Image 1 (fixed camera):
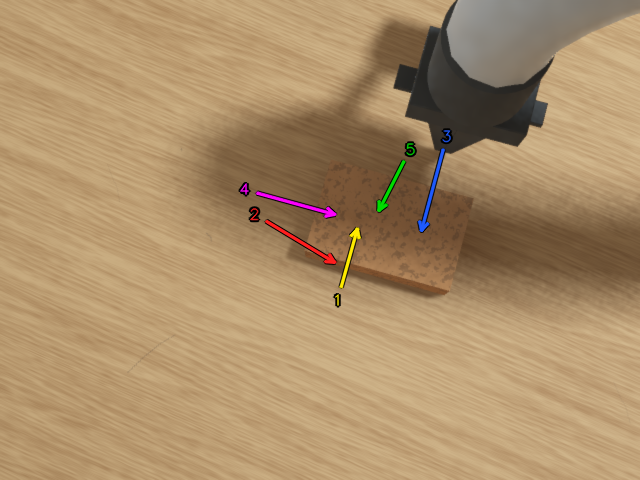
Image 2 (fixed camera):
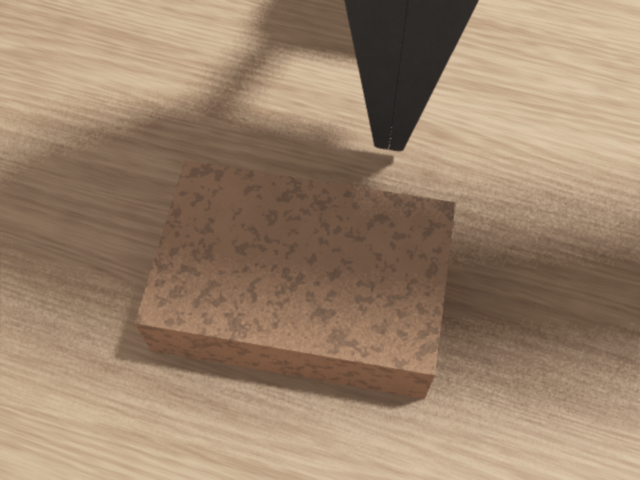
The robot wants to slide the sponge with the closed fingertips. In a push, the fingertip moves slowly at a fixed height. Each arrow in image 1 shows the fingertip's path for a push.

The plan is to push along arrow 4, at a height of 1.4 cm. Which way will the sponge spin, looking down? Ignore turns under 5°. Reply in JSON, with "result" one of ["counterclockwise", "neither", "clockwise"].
{"result": "neither"}
